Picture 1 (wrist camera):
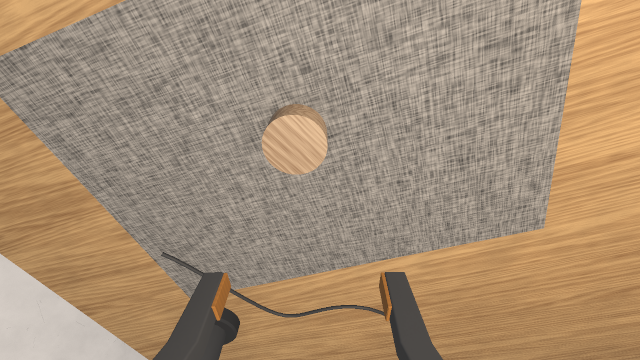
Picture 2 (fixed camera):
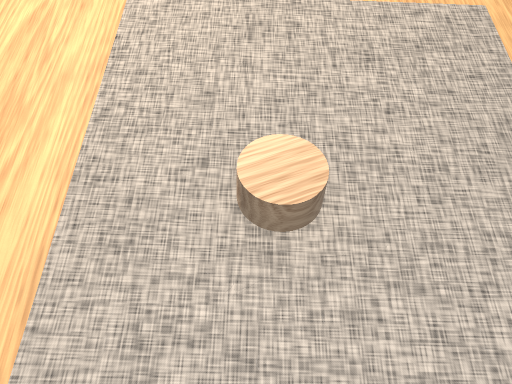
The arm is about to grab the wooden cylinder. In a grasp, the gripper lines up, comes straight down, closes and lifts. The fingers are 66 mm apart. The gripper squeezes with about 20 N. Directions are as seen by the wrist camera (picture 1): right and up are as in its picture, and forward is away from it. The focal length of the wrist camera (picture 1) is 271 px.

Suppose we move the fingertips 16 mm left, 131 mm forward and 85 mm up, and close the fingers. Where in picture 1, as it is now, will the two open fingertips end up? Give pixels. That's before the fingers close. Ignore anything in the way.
[260, 135] and [331, 134]

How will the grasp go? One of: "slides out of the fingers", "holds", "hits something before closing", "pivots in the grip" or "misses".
holds

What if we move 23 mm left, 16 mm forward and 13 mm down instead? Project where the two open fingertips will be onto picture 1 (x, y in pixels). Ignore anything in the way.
[193, 292] and [325, 292]

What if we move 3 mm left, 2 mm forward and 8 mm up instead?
[224, 261] and [372, 260]
